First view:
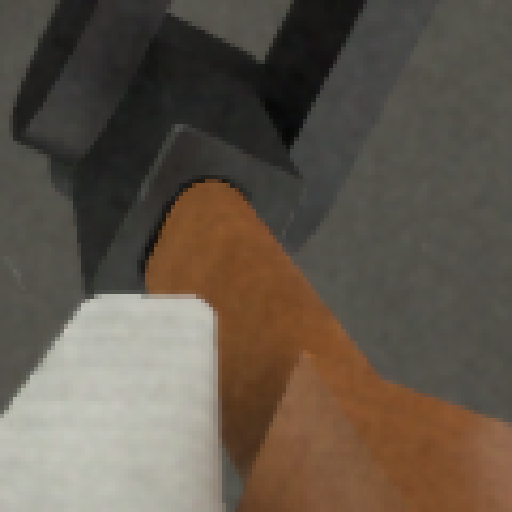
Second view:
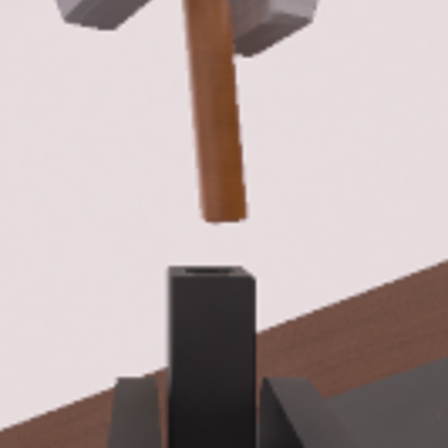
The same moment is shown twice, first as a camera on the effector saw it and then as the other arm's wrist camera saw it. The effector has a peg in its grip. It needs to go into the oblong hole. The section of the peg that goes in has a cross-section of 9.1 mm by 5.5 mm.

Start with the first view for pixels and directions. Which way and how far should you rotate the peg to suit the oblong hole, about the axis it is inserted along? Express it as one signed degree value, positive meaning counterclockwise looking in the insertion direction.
-4°

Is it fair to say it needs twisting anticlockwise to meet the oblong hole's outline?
No

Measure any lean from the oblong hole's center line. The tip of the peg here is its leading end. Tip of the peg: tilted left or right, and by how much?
Left by 6°

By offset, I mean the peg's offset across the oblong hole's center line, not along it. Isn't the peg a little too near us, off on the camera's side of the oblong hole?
Yes

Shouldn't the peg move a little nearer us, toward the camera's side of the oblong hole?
No

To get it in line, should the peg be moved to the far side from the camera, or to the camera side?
To the far side from the camera, 2.5 mm.
